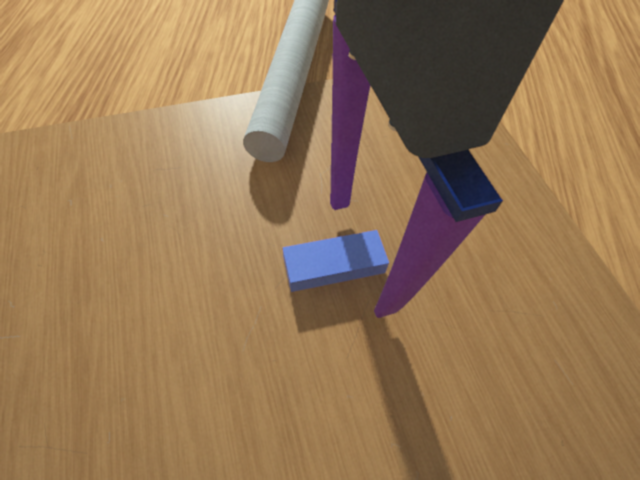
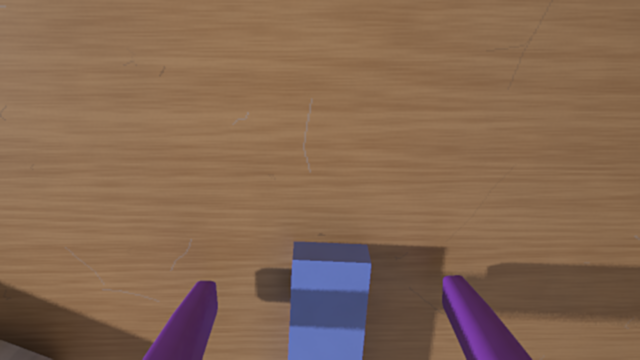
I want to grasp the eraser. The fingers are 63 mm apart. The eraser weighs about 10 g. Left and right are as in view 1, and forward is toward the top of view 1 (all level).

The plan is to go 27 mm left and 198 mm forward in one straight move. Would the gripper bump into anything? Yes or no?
Yes
